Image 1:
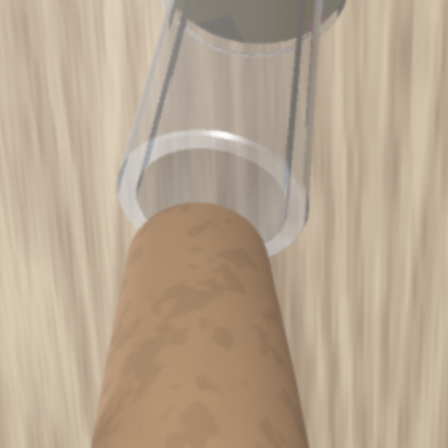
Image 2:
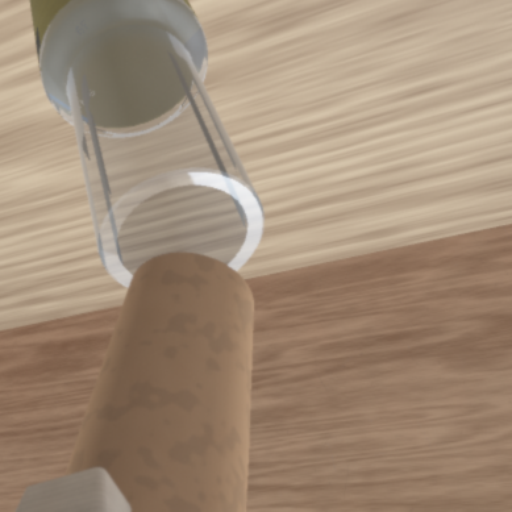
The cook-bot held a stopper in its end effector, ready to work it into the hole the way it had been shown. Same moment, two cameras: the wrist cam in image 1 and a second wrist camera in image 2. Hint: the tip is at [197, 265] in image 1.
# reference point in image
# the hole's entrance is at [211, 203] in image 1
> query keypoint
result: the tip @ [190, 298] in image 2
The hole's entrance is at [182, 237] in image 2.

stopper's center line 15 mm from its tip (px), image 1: [198, 355]
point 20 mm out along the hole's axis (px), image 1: [185, 350]
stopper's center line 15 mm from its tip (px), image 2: [172, 397]
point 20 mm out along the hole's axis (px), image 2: [221, 353]
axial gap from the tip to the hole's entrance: 10 mm
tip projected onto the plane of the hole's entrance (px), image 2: [172, 242]
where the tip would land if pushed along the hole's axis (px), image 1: [210, 194]
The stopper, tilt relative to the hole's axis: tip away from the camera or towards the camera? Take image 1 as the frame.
away
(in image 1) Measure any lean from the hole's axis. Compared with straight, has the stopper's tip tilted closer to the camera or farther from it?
Farther from the camera.
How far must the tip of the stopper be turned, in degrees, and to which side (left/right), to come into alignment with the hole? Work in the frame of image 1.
6 degrees, right
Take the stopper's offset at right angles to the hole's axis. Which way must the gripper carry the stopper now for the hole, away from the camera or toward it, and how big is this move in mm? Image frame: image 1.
Away from the camera, 1 mm.
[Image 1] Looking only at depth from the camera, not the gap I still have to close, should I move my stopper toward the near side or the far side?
Toward the far side.
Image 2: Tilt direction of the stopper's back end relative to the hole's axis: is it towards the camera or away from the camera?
towards
